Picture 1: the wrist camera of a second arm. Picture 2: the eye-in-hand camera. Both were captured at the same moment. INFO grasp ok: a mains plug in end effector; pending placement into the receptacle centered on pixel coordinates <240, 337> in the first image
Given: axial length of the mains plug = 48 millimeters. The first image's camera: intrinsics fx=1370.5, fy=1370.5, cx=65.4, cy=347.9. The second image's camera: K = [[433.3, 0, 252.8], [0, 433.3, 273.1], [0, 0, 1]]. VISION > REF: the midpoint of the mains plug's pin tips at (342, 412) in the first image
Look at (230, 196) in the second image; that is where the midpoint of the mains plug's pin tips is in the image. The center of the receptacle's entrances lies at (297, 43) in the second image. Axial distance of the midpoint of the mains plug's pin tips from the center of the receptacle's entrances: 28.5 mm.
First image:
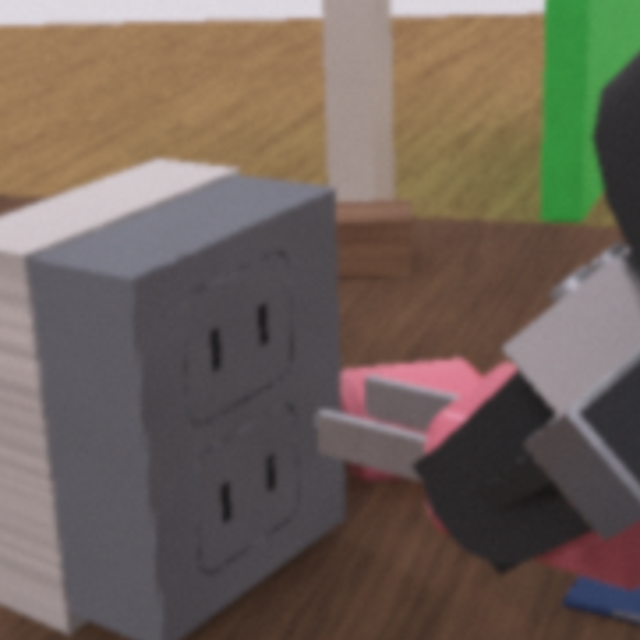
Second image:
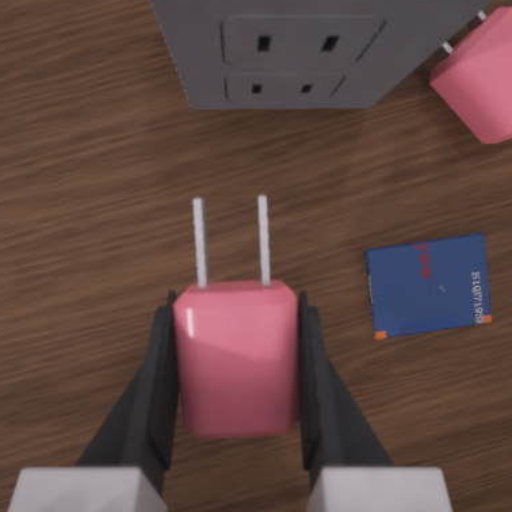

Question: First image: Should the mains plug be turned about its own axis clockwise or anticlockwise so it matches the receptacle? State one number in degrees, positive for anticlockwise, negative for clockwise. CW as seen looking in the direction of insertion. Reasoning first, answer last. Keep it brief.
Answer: Across its tip, its midline runs from (342, 392) to (343, 431)
Matched to the receptacle, that would run from (342, 392) to (343, 432)
So it's rolled about 2° anticlockwise
Answer: -2

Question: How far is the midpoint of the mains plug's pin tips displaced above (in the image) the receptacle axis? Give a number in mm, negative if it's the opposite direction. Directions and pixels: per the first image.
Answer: -7.6

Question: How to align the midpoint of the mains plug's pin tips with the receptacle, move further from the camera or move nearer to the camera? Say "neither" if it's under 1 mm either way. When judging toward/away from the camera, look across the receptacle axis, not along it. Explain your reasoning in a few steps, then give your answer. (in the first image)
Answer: The first image: tip at (342, 412), receptacle at (240, 337)
The second image: tip at (230, 196), receptacle at (297, 43)
Let g be the gap along the axis, d the offset away from the first image's camera, and s the offset downward in the first image
s ≈ 7.6 mm
In the first image it looks 16.7 mm out along the axis: 0.82 g + 0.58 d - 0.01 s = 16.7
In the second image it looks -13.5 mm across the axis (right is positive): 0.81 d - 0.58 s = -13.5
Solving: g = 28.4 mm, d = -11.2 mm
Answer: Further

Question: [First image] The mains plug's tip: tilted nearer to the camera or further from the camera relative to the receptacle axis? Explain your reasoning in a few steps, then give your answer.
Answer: Tip at (342, 412)
10 mm back along its center line: (405, 428)
If it were straight, that would be at (404, 427)
The difference has a component of 1.2 px further from the camera
At about 3.48 px/mm, that's 1.2 / 3.48 = 0.3 mm
Its tail end leans asin(0.3 / 10) = 2° that way, so its tip points nearer to the camera
Answer: Nearer

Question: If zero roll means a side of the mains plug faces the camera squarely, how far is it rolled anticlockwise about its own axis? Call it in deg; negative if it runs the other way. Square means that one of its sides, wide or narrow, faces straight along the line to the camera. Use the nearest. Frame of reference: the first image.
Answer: 31

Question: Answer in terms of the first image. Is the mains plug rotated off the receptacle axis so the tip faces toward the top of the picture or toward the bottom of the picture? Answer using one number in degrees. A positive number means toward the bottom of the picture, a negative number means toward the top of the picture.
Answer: 0
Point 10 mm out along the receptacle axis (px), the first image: (290, 348)
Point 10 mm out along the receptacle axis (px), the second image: (297, 98)
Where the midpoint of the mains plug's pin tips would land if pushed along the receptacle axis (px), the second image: (226, 47)
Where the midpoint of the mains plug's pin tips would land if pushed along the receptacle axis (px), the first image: (188, 373)
